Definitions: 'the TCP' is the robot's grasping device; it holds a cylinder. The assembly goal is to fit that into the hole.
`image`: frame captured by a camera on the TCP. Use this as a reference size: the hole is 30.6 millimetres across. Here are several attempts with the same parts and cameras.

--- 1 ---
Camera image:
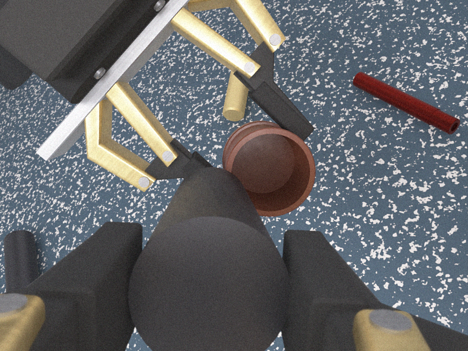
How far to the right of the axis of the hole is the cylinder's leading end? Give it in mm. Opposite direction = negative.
-23.1
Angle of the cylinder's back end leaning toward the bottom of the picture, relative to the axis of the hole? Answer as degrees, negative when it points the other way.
-2
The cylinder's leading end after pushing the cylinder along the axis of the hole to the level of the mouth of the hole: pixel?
(211, 202)

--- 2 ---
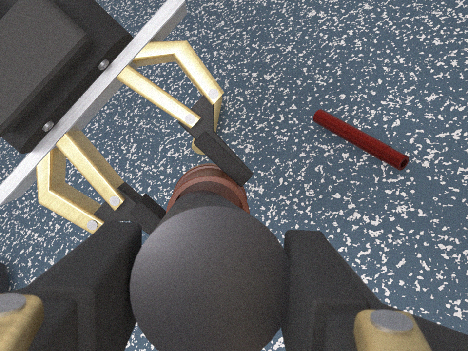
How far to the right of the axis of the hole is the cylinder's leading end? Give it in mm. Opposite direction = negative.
-2.2
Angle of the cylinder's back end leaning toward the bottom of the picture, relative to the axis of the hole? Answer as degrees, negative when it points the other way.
-6
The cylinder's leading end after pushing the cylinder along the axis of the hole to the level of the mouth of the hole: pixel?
(202, 220)

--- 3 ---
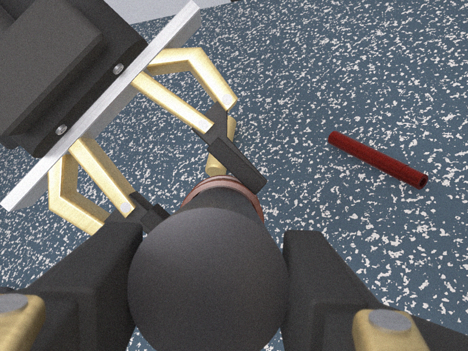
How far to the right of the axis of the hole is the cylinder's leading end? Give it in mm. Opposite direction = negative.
0.1
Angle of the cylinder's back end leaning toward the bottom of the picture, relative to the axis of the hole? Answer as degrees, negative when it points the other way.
0
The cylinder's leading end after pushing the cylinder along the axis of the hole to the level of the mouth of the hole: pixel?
(221, 221)

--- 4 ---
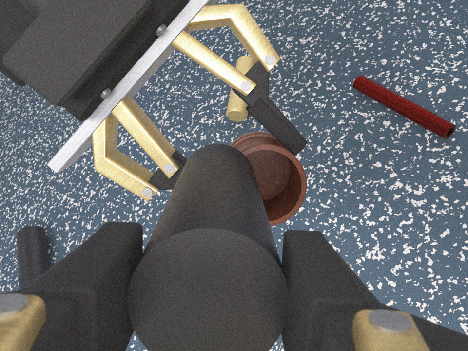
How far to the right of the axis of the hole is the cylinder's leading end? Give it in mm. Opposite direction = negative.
-18.9
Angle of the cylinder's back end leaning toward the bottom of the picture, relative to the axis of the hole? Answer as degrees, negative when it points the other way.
3
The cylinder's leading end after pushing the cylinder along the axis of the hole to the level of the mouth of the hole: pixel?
(219, 174)

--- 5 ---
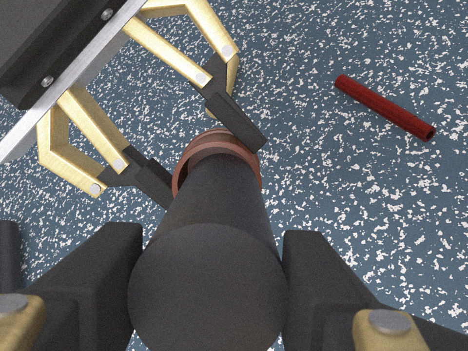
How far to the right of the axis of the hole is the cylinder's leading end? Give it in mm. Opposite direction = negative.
2.1
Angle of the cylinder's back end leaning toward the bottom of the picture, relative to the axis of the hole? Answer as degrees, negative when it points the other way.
0
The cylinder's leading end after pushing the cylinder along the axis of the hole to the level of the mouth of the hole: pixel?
(222, 188)
